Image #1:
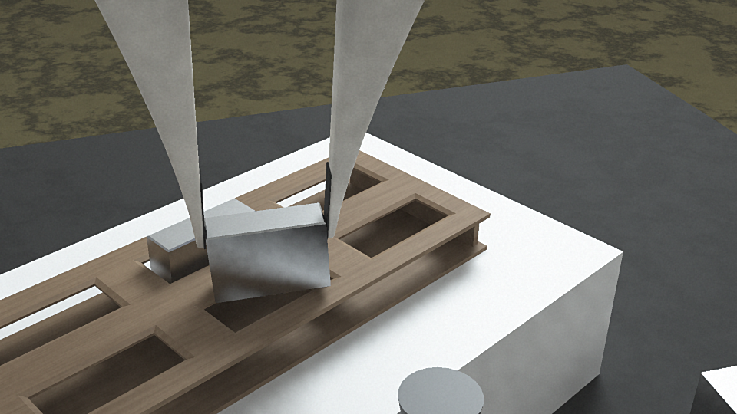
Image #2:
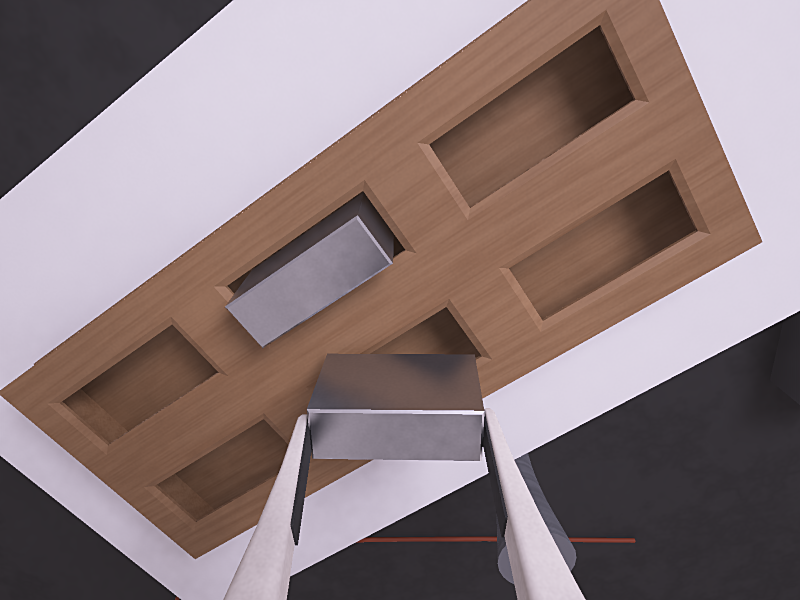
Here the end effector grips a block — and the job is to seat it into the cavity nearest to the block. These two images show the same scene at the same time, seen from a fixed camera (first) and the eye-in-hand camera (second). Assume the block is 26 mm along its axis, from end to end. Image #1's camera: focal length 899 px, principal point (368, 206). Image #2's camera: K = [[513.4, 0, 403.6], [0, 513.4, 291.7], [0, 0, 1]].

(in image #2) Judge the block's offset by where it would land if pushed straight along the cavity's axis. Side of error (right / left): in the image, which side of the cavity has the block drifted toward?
Right
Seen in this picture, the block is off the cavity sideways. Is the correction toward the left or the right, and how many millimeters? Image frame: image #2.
Toward the left, 0.9 mm
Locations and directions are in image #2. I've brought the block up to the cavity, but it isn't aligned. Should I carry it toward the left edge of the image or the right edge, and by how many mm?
The left edge, 0.9 mm
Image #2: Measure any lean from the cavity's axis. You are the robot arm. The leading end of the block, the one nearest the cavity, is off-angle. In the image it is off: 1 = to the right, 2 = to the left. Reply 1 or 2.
1
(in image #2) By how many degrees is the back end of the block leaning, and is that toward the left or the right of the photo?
3°, toward the left.
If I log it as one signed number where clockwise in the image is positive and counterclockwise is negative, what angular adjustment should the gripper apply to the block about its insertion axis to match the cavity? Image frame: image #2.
-33°
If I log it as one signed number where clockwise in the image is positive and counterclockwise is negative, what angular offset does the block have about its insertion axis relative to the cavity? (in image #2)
33°
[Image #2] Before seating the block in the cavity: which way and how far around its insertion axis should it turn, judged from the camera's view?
counterclockwise 33°
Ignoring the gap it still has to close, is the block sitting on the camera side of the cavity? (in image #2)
Yes
